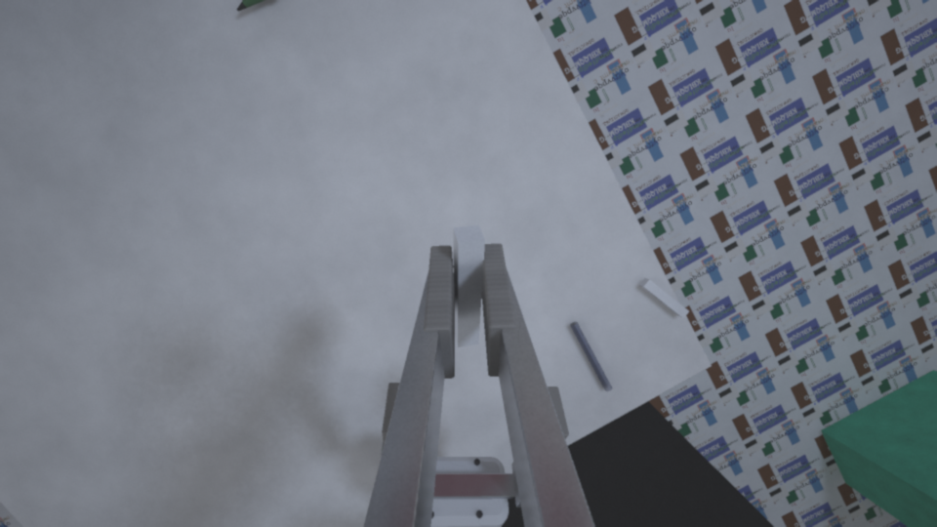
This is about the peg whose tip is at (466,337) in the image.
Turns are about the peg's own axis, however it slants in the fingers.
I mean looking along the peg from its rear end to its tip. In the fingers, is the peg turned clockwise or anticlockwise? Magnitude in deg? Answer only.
Anticlockwise, 10°

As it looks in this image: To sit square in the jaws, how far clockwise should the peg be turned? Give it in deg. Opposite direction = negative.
+10

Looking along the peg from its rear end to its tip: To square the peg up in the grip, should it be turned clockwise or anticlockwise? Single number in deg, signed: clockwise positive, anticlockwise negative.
+10

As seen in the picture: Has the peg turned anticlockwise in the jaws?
Yes
